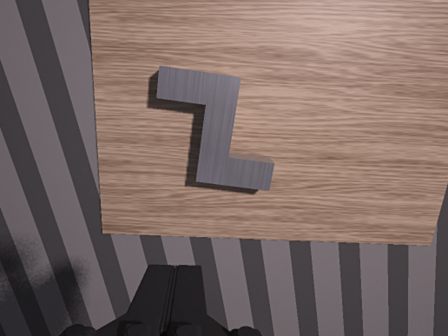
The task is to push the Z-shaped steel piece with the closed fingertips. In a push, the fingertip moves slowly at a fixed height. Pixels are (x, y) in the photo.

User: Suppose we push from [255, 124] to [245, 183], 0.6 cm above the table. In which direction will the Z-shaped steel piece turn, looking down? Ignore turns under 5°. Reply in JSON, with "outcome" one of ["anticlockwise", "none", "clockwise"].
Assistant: {"outcome": "clockwise"}
